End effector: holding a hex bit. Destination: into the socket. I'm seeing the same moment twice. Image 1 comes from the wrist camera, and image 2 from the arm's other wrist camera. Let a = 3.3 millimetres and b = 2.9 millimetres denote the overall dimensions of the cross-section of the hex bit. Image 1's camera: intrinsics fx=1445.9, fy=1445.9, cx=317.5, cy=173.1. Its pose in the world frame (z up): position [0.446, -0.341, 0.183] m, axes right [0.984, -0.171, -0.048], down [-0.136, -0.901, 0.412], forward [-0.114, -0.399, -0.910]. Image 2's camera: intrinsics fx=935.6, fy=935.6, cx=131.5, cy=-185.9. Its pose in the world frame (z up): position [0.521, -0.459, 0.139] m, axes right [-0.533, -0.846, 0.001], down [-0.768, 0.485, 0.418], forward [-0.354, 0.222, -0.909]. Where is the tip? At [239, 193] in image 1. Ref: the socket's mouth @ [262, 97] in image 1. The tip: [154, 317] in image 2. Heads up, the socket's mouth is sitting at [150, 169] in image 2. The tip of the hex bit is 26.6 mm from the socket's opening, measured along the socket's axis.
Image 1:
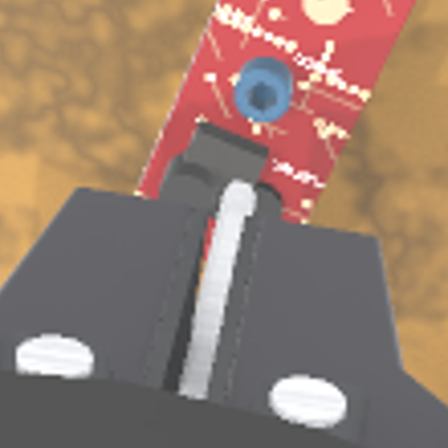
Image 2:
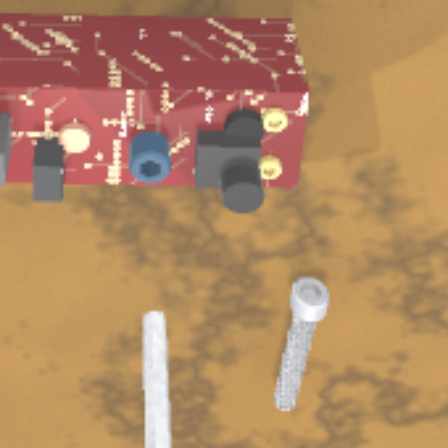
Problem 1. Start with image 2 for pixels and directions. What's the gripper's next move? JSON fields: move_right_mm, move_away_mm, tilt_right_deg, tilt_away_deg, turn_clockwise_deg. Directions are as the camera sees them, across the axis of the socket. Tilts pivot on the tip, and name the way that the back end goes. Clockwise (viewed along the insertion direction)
{"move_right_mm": 0.0, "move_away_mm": 0.0, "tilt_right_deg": 0, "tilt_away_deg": 0, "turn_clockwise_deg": 15}
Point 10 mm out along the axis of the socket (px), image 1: [254, 130]
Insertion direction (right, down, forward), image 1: [0.05, -0.41, 0.91]
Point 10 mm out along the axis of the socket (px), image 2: [151, 219]
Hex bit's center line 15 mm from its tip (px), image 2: [157, 427]
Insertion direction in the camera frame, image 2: [0.00, -0.42, 0.91]
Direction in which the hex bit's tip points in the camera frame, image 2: [0.00, -0.41, 0.91]
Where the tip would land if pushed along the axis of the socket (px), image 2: [150, 169]
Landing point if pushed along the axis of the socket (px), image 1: [261, 97]
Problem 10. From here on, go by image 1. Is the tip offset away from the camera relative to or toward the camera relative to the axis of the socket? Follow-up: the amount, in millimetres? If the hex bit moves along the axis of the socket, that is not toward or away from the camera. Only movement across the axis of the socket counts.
0.0 mm
